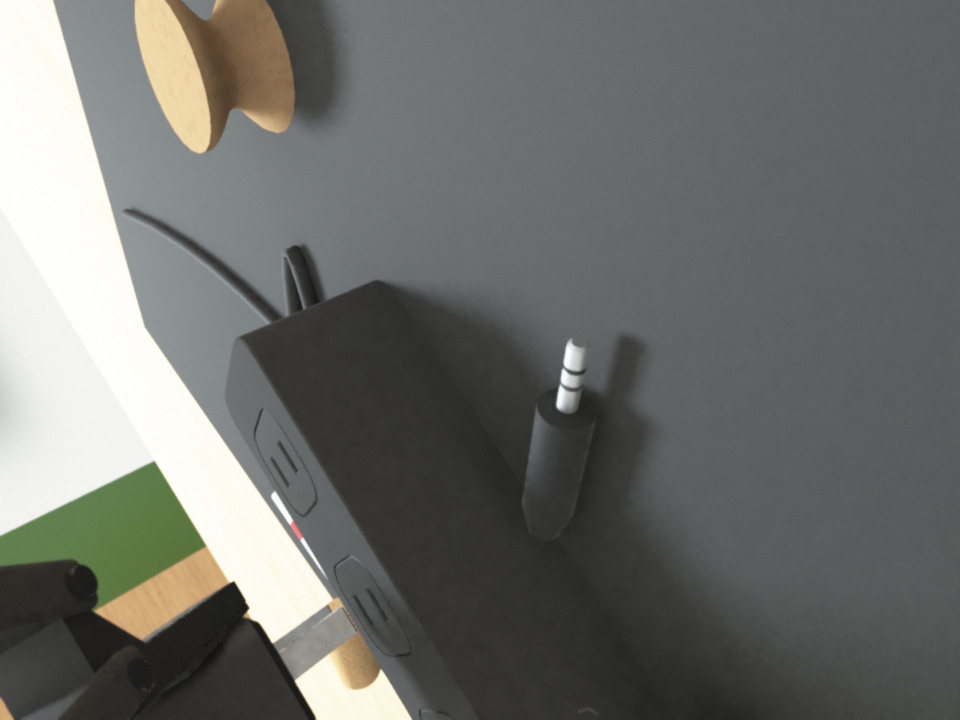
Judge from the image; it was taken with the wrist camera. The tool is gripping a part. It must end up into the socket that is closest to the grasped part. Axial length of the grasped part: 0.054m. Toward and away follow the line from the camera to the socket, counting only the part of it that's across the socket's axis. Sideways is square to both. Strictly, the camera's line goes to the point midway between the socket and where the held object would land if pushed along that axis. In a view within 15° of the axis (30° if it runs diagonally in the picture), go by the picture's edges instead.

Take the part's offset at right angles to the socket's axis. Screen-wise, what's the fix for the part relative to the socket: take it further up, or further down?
Take it further down on the screen.

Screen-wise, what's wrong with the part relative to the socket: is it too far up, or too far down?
It's too far up on the screen.

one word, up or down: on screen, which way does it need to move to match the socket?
down

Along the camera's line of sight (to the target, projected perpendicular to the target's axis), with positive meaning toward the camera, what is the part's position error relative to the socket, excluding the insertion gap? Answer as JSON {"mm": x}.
{"mm": -6.8}
